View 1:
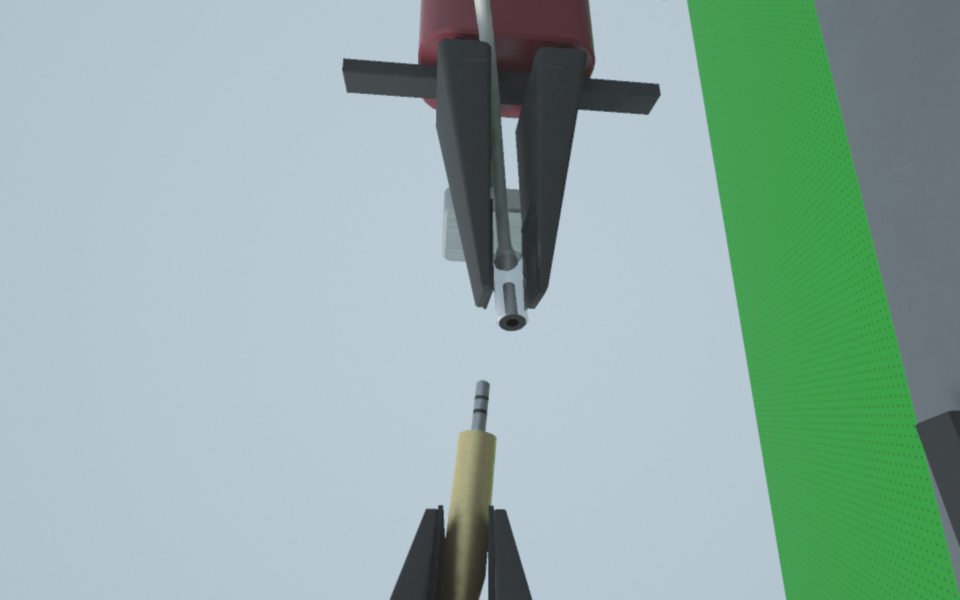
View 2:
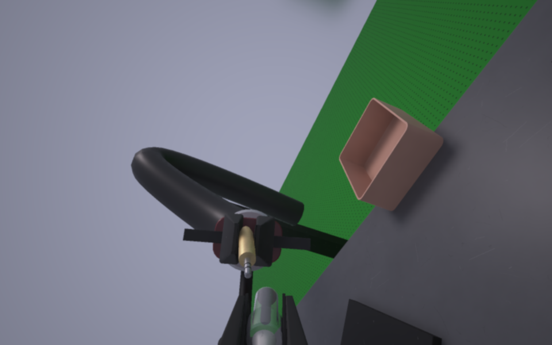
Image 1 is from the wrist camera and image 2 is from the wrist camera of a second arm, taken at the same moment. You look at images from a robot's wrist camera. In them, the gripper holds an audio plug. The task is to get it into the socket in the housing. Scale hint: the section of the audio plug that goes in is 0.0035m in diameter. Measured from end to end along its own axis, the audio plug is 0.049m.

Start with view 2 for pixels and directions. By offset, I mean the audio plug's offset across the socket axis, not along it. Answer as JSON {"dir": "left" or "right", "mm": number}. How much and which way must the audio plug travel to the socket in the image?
{"dir": "right", "mm": 9.2}
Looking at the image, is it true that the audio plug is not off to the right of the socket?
Yes
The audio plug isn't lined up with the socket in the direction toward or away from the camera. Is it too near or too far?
Too far
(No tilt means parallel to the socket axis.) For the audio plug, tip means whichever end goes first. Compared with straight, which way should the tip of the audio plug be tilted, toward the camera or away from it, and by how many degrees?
Toward the camera, 5°
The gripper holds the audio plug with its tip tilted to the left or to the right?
The tip is tilted to the right.
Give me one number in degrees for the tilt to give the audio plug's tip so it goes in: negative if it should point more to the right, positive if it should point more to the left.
+8°
